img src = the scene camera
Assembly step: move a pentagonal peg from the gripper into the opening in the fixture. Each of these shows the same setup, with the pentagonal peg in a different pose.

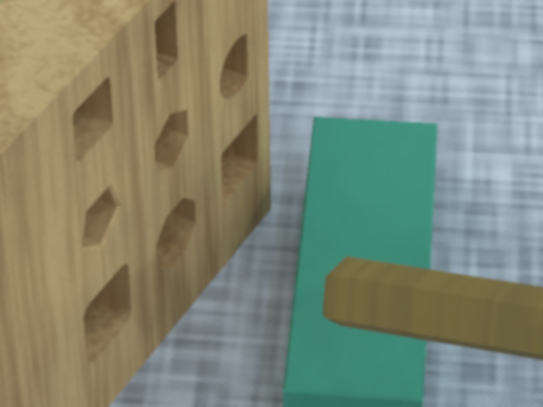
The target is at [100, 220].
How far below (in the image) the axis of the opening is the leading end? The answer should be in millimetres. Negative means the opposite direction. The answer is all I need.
-4.7
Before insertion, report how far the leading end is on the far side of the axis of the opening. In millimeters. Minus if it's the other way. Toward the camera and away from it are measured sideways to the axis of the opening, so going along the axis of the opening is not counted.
-8.9
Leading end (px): [334, 291]
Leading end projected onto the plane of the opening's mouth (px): [92, 193]

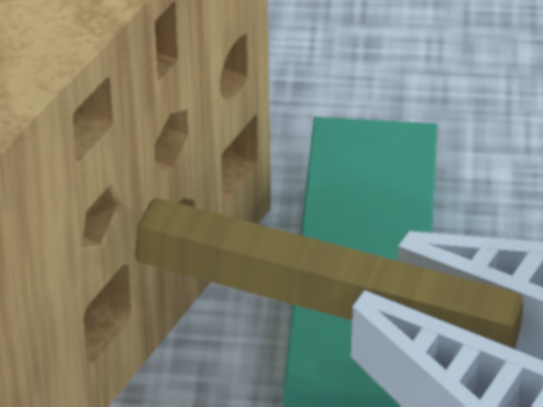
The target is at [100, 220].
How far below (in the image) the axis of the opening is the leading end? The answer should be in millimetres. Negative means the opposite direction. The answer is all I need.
-1.7
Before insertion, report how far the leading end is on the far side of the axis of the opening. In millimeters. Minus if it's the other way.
-2.1
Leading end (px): [145, 229]
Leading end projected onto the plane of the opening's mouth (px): [99, 211]

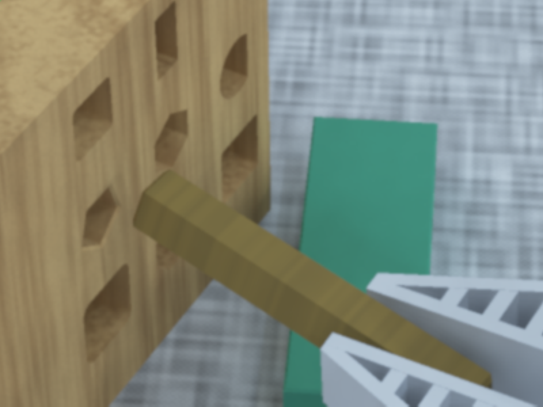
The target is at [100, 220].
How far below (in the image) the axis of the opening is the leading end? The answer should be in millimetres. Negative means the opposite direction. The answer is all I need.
-8.5
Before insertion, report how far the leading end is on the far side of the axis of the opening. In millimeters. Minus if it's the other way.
-9.7
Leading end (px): [151, 197]
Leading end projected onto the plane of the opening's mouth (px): [97, 176]

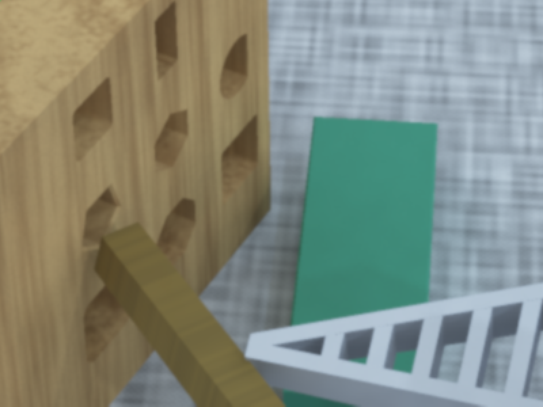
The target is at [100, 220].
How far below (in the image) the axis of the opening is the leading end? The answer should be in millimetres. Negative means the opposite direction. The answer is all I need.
3.8
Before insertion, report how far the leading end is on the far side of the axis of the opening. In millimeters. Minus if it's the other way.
3.6
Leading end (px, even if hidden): [120, 247]
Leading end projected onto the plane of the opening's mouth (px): [100, 239]

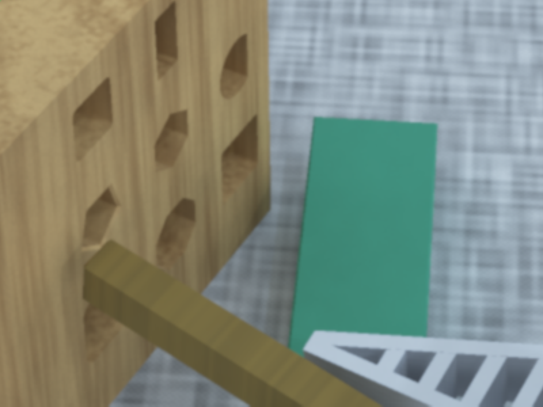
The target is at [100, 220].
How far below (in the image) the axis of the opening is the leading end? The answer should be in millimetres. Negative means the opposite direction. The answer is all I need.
9.4
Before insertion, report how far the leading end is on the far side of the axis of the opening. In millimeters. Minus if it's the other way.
-6.8
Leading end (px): [99, 267]
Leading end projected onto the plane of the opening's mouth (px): [71, 255]

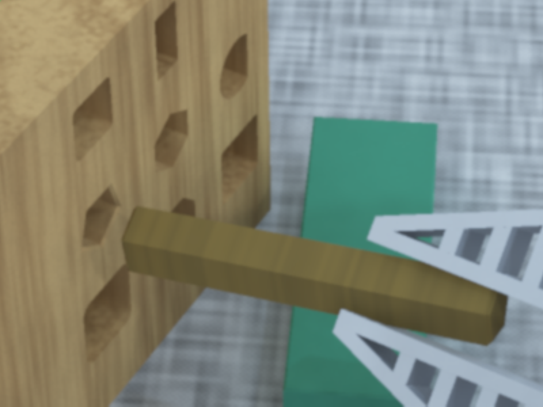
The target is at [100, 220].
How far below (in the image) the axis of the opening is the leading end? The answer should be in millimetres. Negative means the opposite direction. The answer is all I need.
0.6
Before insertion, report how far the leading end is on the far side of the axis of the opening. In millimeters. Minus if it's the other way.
-1.5
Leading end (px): [133, 236]
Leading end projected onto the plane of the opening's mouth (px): [96, 221]

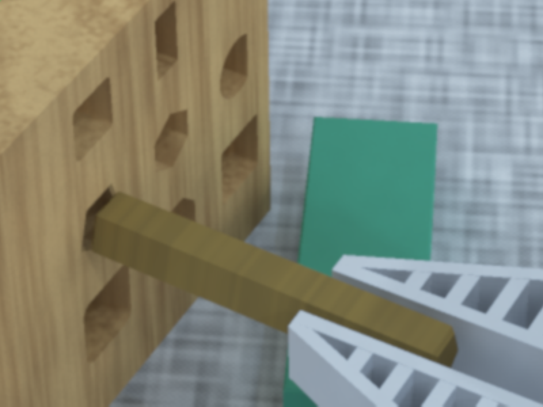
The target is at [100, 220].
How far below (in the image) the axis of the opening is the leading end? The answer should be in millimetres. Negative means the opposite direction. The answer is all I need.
0.0
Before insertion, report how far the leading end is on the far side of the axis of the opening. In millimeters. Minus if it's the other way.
0.0
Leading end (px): [105, 222]
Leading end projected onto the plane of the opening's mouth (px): [100, 220]

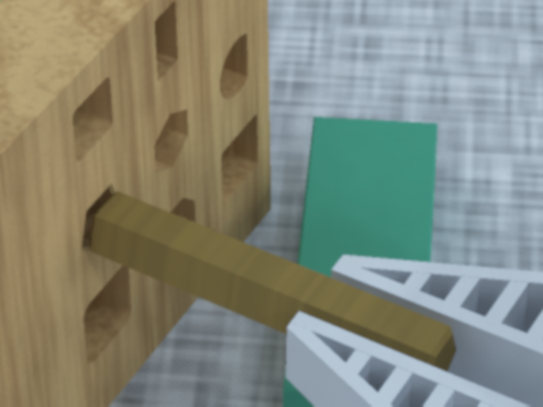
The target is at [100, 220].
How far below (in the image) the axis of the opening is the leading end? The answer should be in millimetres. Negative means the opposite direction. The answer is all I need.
0.1
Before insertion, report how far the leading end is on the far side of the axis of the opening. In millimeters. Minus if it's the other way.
0.0
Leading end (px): [104, 222]
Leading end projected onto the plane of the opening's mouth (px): [100, 220]
